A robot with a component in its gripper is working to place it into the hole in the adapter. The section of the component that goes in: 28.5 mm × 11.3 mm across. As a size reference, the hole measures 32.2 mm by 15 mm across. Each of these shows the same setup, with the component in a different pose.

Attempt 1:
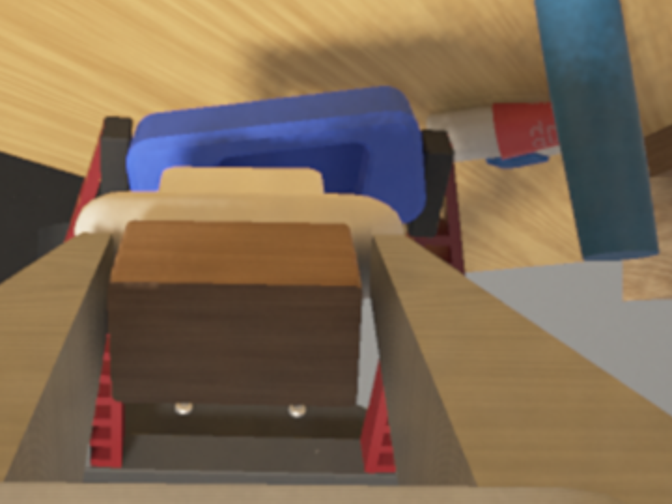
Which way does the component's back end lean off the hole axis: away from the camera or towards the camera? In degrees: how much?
2° towards
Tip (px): (241, 195)
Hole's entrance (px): (295, 184)
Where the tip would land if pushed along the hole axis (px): (242, 140)

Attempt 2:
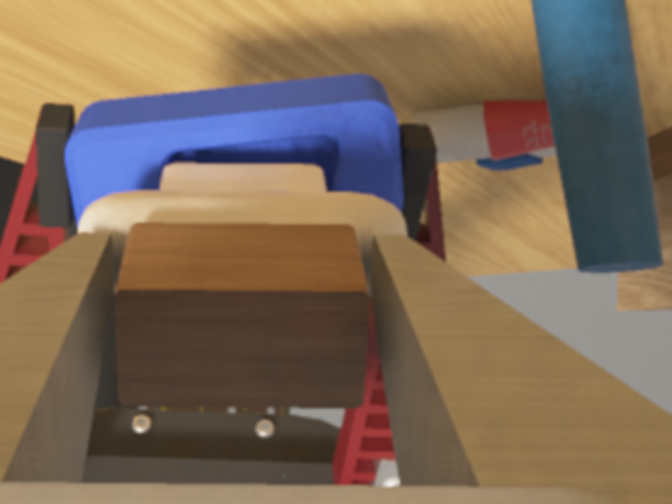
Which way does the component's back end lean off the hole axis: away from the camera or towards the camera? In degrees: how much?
0°
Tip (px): (242, 191)
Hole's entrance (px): (255, 182)
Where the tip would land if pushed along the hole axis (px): (242, 182)
